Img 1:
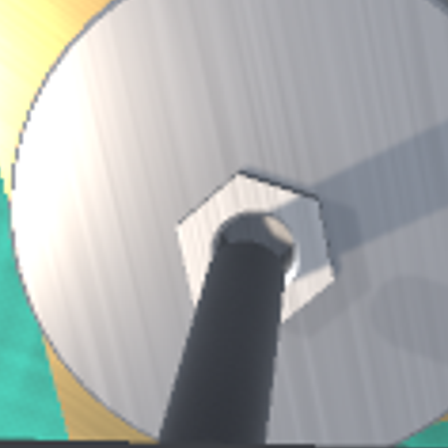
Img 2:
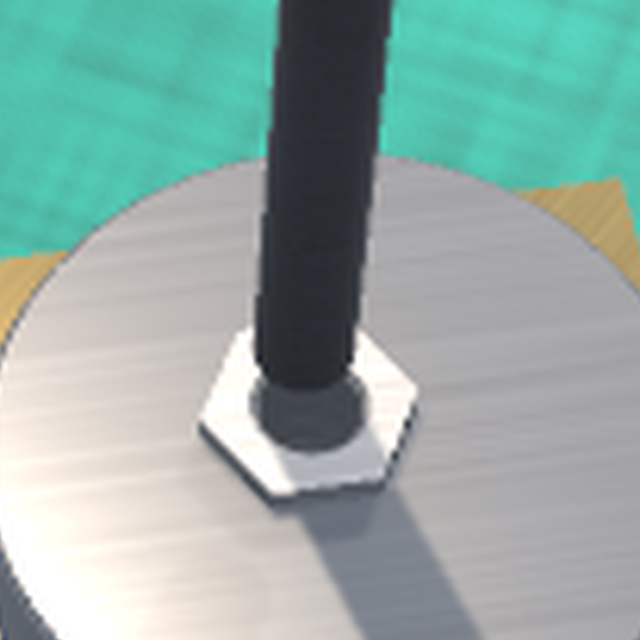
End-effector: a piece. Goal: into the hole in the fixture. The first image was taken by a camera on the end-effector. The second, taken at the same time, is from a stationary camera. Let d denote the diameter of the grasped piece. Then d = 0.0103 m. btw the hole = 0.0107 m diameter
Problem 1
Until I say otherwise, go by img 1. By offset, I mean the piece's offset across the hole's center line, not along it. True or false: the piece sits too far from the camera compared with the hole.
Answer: True
